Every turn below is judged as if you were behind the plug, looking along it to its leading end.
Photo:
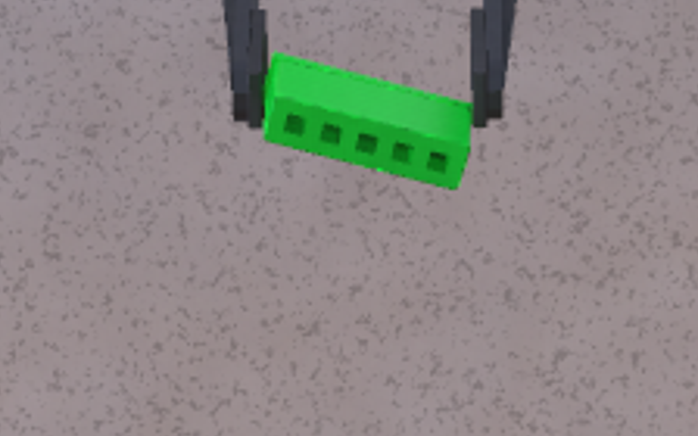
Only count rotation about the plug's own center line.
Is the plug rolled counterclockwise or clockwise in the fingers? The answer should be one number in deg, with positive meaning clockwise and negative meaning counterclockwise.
-16
